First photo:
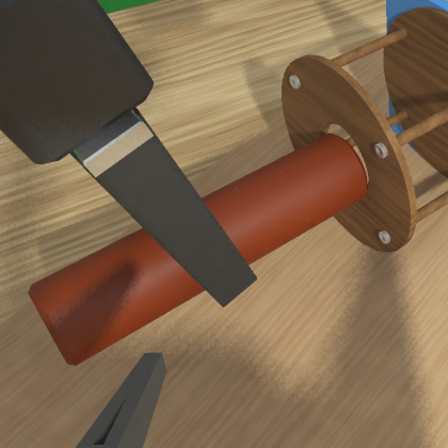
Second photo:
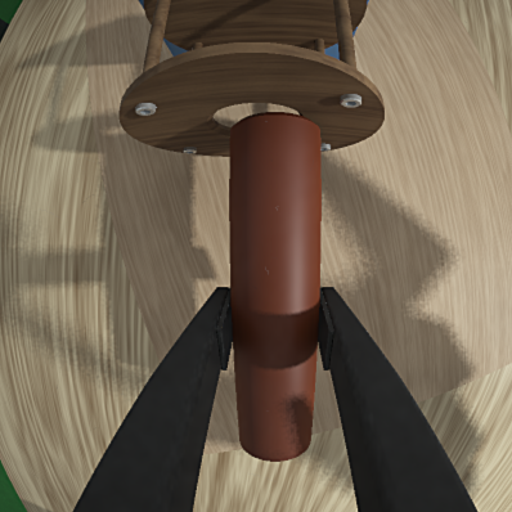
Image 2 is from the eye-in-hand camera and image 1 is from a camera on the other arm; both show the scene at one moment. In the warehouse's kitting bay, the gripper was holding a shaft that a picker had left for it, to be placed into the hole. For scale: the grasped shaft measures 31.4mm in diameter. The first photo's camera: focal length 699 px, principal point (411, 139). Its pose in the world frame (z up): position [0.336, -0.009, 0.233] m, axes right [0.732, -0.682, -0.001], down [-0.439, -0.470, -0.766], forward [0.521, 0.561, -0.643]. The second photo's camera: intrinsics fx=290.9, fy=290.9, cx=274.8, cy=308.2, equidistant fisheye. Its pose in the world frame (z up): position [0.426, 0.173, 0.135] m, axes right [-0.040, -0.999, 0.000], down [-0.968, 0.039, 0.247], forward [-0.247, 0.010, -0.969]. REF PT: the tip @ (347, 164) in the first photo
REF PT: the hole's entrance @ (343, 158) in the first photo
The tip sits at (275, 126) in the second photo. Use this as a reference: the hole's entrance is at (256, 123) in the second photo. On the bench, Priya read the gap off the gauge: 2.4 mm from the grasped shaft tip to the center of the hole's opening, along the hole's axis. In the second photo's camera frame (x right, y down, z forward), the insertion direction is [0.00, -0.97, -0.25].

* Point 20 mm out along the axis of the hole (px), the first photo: (305, 178)
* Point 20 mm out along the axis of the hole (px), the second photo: (256, 174)
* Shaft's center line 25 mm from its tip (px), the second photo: (275, 193)
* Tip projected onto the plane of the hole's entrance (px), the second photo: (275, 120)
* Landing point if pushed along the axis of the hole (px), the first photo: (352, 162)
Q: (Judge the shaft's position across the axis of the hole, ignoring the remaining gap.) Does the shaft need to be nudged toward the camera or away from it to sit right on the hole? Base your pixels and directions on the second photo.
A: Away from it
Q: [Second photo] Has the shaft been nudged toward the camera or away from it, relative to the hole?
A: Toward it
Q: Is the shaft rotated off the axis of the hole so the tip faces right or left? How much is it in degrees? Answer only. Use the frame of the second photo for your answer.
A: 0°
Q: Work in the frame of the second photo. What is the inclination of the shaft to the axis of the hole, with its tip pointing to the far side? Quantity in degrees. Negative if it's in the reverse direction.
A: 0
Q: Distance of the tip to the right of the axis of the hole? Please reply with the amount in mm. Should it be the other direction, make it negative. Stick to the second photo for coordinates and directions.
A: 6.6
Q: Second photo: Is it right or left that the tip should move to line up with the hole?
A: Left
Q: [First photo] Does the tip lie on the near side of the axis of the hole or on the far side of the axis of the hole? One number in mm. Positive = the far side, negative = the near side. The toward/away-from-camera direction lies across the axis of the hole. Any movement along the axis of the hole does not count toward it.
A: -6.2
